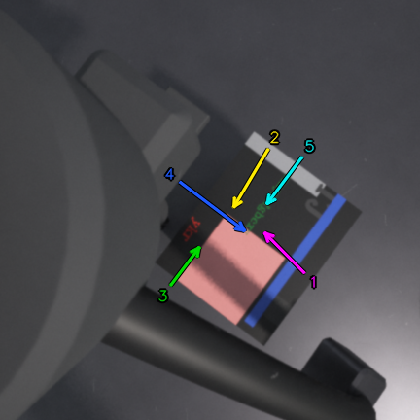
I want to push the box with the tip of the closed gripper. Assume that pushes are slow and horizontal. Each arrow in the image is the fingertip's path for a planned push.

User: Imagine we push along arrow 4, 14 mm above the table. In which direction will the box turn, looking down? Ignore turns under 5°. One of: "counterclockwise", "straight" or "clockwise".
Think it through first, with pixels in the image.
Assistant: The push goes from [180, 182] to [244, 230].
In the image, it goes mostly right.
The center of mass is at [251, 234].
The push's line passes through the center of mass.
Pushing right, through the center of mass, slides it with almost no turn.
Answer: straight
